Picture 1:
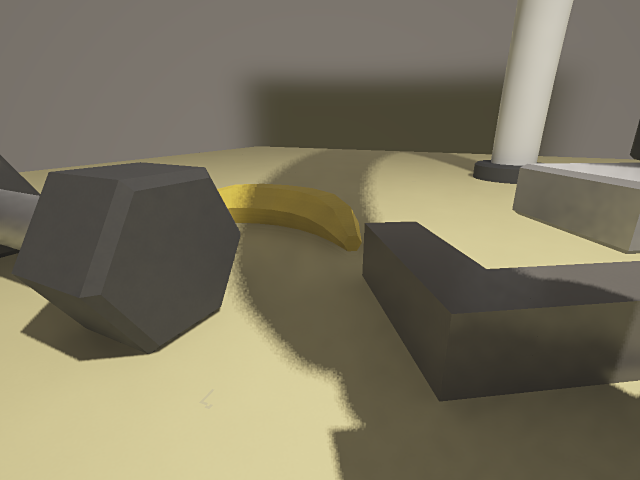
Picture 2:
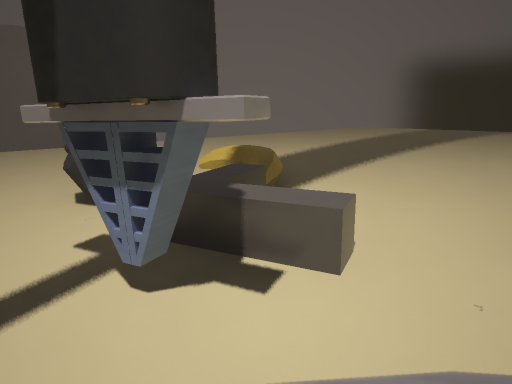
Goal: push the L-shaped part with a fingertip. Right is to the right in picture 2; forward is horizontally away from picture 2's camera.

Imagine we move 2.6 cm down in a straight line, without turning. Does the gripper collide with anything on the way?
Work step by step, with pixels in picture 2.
Path of the gripper's tip: (145, 257) to (152, 323)
Height above the table: 1.2 cm to -1.4 cm
After 1.3 cm, a finger hits the table at (135, 298).
Answer: Yes.
